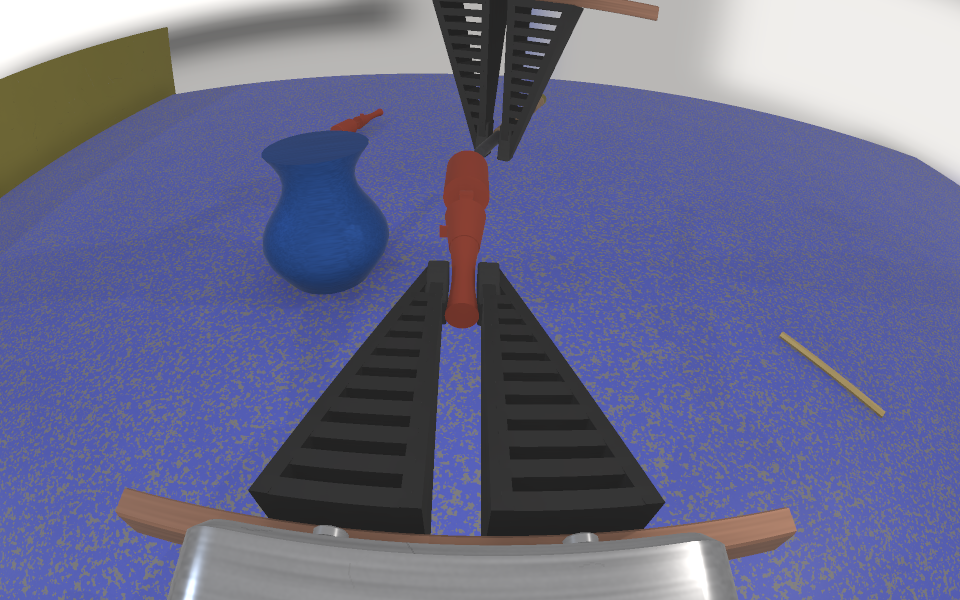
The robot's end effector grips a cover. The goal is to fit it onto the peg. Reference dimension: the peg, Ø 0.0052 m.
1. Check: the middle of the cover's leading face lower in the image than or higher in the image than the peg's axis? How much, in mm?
0 mm

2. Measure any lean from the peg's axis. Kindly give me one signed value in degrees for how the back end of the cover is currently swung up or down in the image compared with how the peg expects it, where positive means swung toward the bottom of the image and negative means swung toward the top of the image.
+2.0°
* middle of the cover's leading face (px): (467, 169)
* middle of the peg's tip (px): (479, 153)
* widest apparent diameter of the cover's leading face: 41 px
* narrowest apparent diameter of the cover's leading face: 37 px
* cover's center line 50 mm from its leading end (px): (464, 238)
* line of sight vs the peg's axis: 28.4°
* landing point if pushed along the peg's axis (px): (483, 154)
